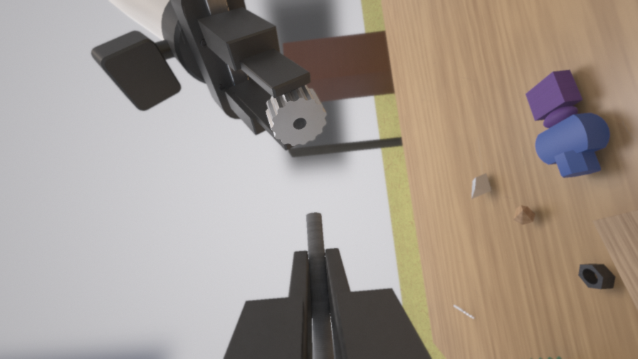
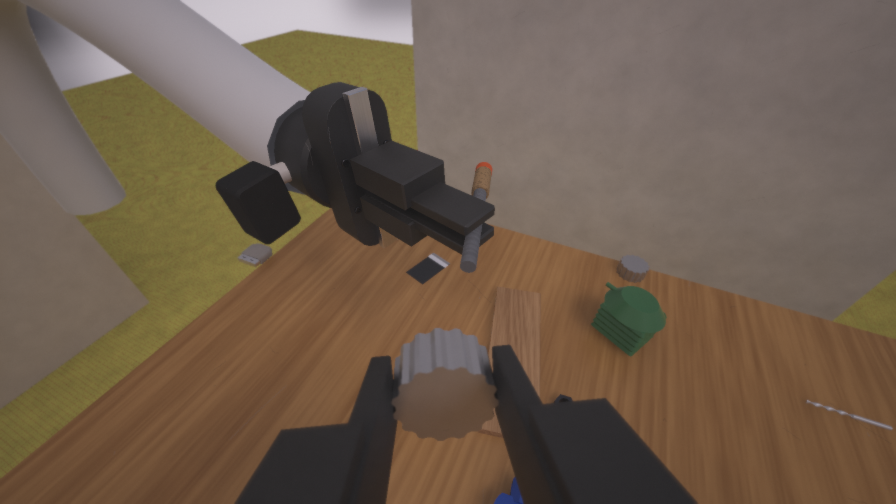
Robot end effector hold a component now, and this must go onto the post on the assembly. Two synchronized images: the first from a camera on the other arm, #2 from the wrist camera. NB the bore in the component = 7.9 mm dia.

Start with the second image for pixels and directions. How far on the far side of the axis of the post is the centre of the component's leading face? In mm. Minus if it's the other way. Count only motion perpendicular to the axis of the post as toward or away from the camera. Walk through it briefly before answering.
The second image: leading end at (442, 364), post at (468, 266)
The first image: leading end at (299, 123), post at (313, 214)
Let g be the gap along the axis, d the offset away from the second image's camera, and s the offset to the right in the second image
s ≈ -3.3 mm
In the second image it looks 34.5 mm out along the axis: 0.7 g + 0.72 d + 0.01 s = 34.5
In the first image it looks -4.1 mm across the axis (right is positive): 0.99 d + 0.15 s = -4.1
Solving: g = 53.1 mm, d = -3.6 mm
Final answer: -3.6
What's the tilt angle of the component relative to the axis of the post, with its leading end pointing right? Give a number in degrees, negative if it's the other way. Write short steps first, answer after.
Leading end at (442, 364)
10 mm back along its center line: (444, 388)
If it were straight, that would be at (437, 392)
The difference has a component of 6.2 px right
At about 3.14 px/mm, that's 6.2 / 3.14 = 2.0 mm
Its tail end leans asin(2.0 / 10) = 12° that way, so its leading end points left
Final answer: -12
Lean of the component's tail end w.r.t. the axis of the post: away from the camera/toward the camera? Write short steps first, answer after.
If it were straight, the component would be seen about 60° from end-on
It's seen about 45° from end-on
Its tail end leans 60 - 45 = 15° toward the camera, so its leading end points away from the camera
Final answer: Toward
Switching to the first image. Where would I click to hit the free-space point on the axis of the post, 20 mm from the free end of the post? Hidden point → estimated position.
(311, 177)
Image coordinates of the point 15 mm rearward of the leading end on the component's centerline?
(293, 108)
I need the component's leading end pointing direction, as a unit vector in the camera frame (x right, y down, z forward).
[0.31, 0.73, -0.61]
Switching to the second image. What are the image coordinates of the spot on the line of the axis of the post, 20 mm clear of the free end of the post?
(462, 299)
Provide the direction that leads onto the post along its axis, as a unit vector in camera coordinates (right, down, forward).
[0.15, -0.66, 0.74]
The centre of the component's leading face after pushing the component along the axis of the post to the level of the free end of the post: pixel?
(461, 259)
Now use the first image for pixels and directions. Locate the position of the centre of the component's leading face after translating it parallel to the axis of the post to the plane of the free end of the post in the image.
(305, 213)
